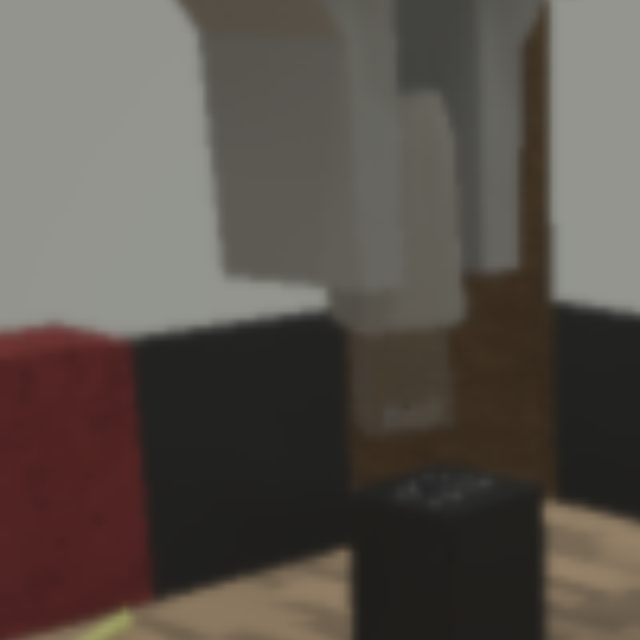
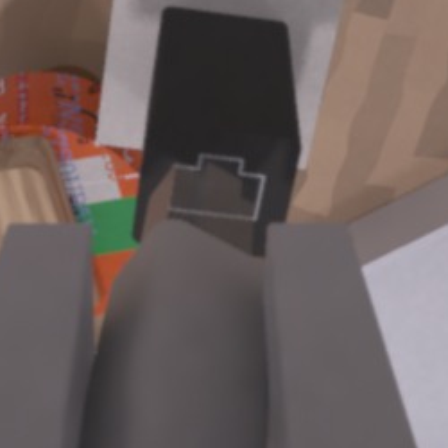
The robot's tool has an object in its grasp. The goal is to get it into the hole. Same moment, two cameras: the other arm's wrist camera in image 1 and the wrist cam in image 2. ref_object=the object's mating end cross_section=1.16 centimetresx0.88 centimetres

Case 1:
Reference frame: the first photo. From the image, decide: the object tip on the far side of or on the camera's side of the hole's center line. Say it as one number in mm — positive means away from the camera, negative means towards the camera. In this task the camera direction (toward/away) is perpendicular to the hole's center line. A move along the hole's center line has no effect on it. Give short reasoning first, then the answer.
The first photo: tip at (404, 426), hole at (445, 488)
The second photo: tip at (202, 199), hole at (215, 192)
Let g be the gap along the axis, d the offset away from the first photo's camera, and s the offset to the right in the first photo
s ≈ -5.3 mm
In the first photo it looks 8.8 mm out along the axis: 0.97 g + 0.25 d = 8.8
In the second photo it looks -1.6 mm across the axis (right is positive): 0.82 d + 0.57 s = -1.6
Solving: g = 8.6 mm, d = 1.7 mm
Answer: 1.7
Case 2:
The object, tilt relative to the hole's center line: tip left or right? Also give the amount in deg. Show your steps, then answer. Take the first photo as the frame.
Tip at (404, 426)
10 mm back along its center line: (399, 356)
If it were straight, that would be at (401, 355)
The difference has a component of 2.3 px left
At about 7.43 px/mm, that's 2.3 / 7.43 = 0.3 mm
Its rear end leans asin(0.3 / 10) = 2° that way, so its tip points right
Answer: 2° right
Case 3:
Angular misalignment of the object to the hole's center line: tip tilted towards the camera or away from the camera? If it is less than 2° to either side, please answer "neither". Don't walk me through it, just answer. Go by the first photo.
away
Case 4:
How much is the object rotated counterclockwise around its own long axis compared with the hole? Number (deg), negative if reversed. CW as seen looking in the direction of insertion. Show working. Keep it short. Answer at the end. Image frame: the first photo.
Across its tip, its midline runs from (365, 432) to (443, 420)
Matched to the hole, that would run from (375, 436) to (433, 417)
So it's rolled about 23° clockwise
Answer: -23
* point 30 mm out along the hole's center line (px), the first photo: (438, 274)
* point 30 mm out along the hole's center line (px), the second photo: (212, 356)
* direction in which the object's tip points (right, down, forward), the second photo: [0.02, -0.43, 0.90]
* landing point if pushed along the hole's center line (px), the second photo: (203, 160)
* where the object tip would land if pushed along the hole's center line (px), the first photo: (407, 486)
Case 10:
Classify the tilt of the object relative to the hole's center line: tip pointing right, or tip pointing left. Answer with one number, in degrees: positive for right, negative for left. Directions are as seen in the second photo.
3
